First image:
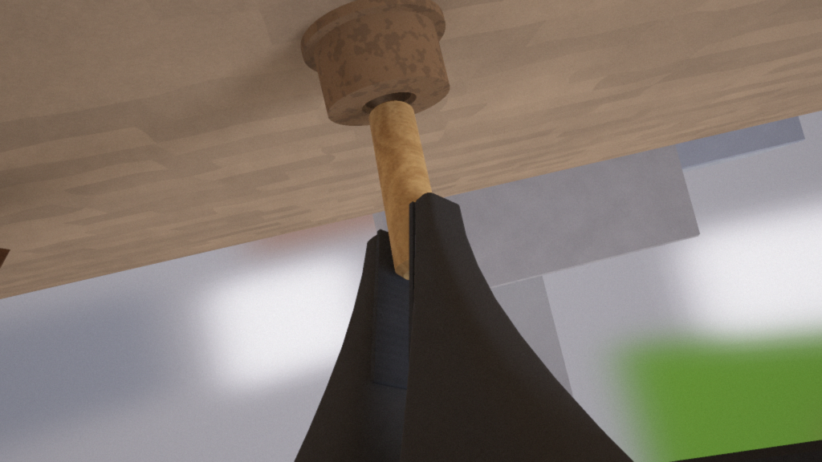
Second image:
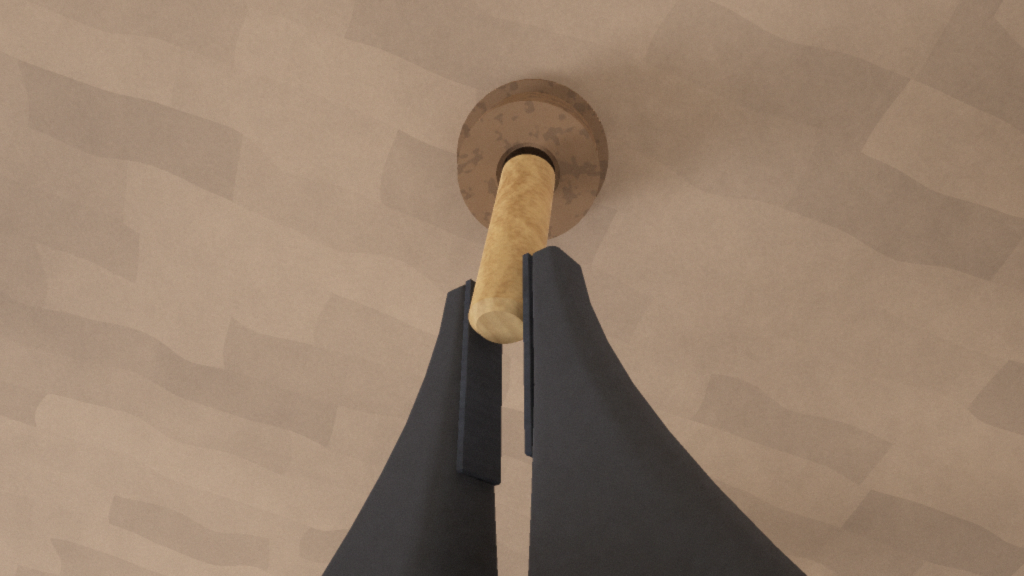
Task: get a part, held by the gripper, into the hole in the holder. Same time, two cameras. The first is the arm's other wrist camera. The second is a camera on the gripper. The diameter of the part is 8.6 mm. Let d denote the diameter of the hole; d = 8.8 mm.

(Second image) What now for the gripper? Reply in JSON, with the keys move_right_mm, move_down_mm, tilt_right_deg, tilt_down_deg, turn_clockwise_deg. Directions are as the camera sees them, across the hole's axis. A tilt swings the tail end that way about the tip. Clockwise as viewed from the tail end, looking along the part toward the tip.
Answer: {"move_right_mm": -0.3, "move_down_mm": 0.6, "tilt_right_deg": 3, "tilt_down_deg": -22, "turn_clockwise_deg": 0}
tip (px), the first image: [390, 111]
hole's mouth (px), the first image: [389, 103]
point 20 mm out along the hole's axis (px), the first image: [414, 207]
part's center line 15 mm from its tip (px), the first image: [403, 178]
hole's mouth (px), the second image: [528, 174]
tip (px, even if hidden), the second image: [529, 172]
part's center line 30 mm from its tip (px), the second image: [503, 310]
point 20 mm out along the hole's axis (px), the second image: [518, 210]
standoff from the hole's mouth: 1.3 mm
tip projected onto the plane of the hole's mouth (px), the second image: [529, 171]
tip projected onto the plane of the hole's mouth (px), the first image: [388, 104]

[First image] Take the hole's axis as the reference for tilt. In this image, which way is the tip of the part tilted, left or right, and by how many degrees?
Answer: Right, 2 degrees
